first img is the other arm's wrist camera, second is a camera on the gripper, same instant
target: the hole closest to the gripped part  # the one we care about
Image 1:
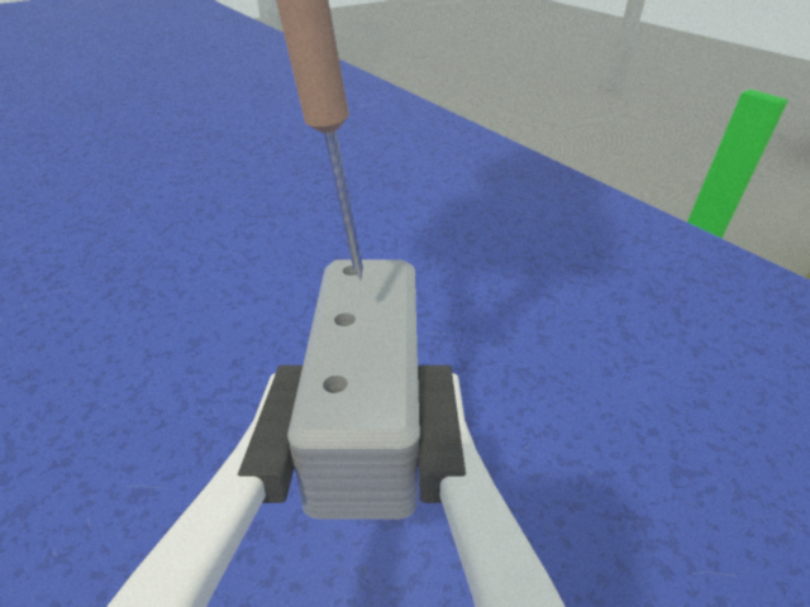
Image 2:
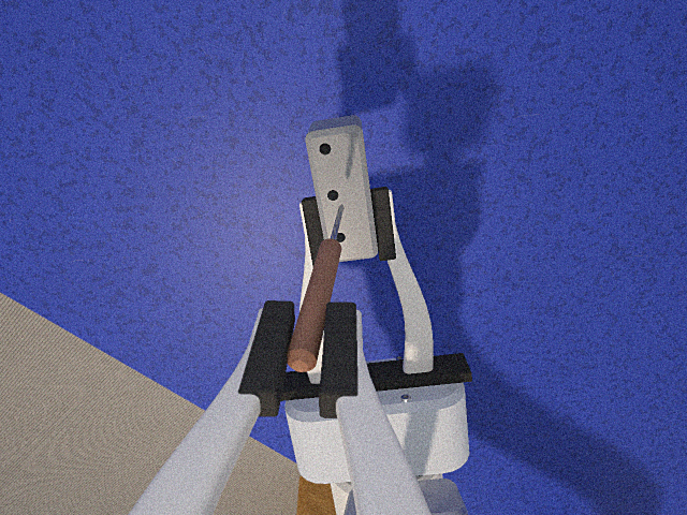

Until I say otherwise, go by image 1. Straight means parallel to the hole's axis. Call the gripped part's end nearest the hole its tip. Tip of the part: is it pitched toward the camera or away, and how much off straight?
Away, 3°
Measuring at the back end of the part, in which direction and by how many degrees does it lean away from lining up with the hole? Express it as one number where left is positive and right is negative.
+7°
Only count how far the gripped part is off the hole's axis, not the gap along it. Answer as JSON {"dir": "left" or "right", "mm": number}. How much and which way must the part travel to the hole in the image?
{"dir": "left", "mm": 4.2}
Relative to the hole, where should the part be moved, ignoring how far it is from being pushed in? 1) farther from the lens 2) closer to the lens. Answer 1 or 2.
1
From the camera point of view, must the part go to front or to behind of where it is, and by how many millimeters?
To behind, 1.1 mm
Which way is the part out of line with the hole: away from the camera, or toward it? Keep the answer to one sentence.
It is out of line toward the camera.
